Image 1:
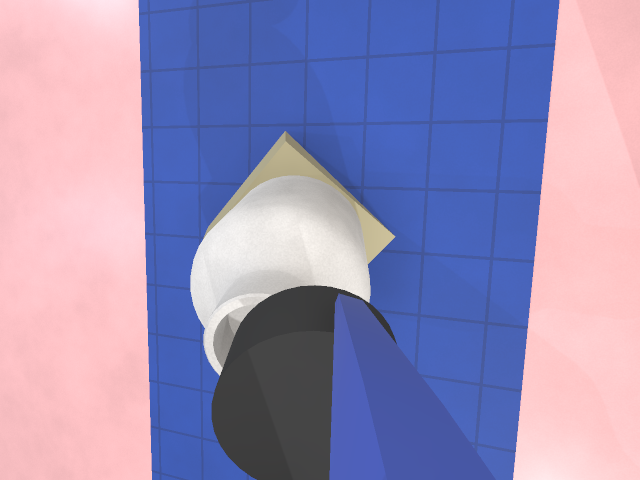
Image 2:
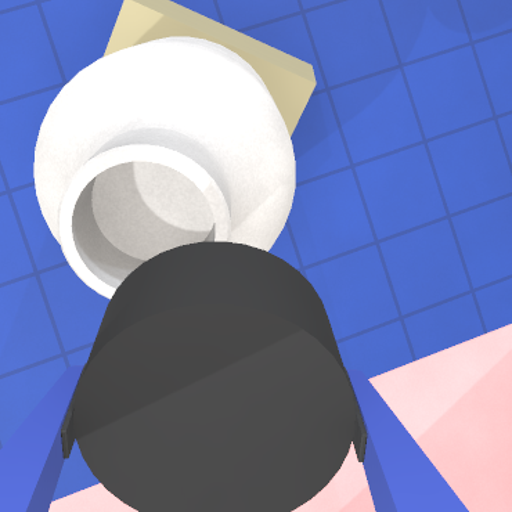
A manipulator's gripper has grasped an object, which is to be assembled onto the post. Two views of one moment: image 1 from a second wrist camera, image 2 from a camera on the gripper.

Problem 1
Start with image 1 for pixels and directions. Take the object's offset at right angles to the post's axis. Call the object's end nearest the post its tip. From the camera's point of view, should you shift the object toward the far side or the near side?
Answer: The far side
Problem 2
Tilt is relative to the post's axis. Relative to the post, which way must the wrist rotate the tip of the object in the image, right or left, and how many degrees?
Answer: Right, 3 degrees
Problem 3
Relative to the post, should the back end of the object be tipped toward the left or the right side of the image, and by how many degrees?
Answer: Toward the left side, 3 degrees
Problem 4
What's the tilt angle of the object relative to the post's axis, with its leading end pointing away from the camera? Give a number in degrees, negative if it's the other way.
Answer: 1
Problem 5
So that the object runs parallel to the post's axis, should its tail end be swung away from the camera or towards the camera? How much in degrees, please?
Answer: Away, 1°
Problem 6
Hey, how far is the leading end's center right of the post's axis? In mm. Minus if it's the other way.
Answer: 16.7
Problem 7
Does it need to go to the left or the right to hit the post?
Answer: left
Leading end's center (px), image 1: [314, 359]
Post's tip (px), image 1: [261, 347]
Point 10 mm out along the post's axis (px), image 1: [255, 366]
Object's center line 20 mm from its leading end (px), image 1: [313, 413]
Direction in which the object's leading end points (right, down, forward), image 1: [0.00, -0.33, 0.95]
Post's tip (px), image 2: [143, 230]
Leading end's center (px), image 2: [216, 344]
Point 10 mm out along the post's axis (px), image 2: [136, 248]
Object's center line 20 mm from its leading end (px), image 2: [214, 419]
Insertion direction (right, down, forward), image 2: [0.01, -0.28, 0.96]
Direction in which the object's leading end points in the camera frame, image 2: [0.00, -0.33, 0.95]
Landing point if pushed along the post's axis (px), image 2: [218, 291]
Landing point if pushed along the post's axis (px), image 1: [319, 318]
